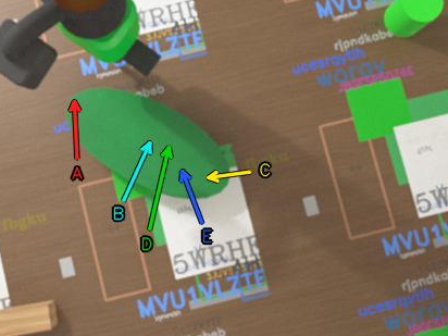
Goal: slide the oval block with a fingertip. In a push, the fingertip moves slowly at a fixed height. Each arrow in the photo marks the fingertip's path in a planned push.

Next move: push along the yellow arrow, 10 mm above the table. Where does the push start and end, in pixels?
From (249, 171) to (208, 177)

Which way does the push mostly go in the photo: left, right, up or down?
left

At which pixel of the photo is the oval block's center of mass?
(148, 144)

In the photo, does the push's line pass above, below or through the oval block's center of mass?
Below it

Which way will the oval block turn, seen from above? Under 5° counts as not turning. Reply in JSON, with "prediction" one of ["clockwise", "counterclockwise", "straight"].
{"prediction": "clockwise"}
